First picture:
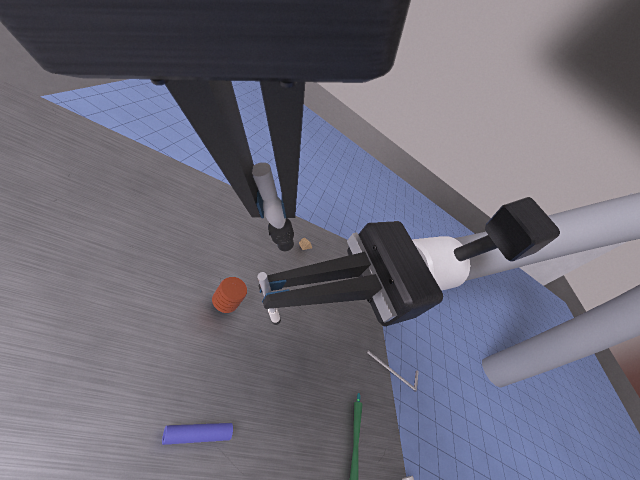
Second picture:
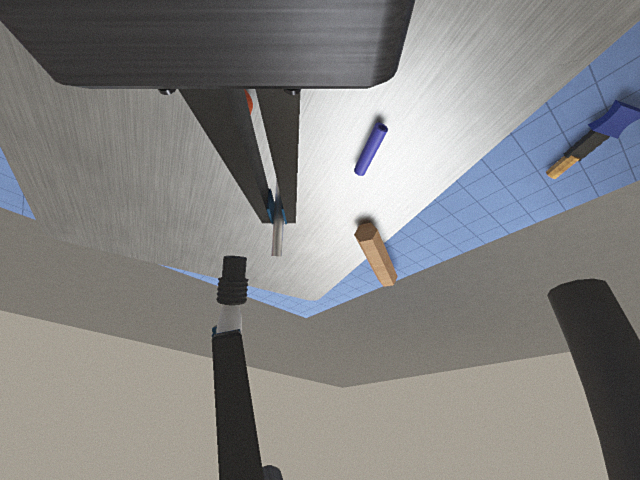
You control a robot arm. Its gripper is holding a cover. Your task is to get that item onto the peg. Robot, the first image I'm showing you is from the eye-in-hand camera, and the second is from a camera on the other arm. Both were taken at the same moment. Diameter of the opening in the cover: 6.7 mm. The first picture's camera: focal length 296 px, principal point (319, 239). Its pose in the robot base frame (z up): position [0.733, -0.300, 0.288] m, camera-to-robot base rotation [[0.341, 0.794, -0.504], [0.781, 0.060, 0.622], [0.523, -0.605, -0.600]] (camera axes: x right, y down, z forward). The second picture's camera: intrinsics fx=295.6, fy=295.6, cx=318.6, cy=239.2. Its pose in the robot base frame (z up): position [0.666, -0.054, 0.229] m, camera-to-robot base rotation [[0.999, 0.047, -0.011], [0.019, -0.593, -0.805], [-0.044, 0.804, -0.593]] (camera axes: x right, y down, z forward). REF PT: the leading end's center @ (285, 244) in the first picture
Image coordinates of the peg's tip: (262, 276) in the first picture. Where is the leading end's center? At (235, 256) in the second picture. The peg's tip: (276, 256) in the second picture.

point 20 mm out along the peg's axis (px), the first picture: (257, 261)
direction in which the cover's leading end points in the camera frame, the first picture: [0.08, 0.55, 0.83]
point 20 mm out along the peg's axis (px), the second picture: (274, 289)
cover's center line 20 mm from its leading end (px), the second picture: (232, 294)
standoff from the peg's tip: 2 mm
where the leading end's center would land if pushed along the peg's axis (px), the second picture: (235, 253)
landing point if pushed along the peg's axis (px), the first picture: (286, 245)
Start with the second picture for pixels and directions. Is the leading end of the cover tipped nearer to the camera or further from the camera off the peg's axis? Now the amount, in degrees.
5.9 deg nearer
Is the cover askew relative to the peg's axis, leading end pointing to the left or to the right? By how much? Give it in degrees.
0.8 deg right
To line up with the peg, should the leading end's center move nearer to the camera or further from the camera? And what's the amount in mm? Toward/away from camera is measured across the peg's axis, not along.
18 mm further
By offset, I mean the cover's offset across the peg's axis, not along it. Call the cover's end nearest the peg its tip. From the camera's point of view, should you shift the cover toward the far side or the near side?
The far side
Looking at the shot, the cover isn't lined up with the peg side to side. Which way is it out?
Left
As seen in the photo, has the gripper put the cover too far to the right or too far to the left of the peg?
It has put it too far to the left.
